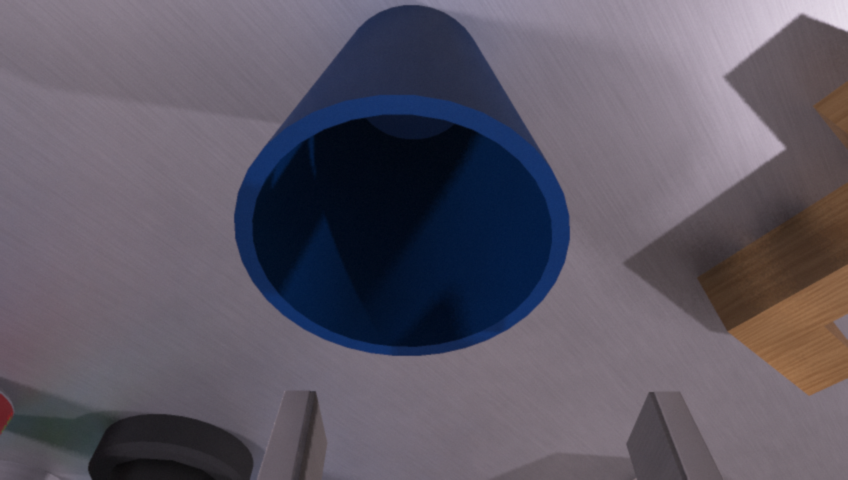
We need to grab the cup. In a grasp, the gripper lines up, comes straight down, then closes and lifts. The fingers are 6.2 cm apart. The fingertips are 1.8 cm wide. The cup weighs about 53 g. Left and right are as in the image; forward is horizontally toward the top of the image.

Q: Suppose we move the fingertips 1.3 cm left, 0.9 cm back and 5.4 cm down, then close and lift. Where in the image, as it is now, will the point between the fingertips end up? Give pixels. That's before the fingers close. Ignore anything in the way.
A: [418, 267]

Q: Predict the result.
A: A finger catches its edge, and pushes it aside.

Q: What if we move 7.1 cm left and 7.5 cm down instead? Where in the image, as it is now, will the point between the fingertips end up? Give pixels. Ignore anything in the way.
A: [229, 199]
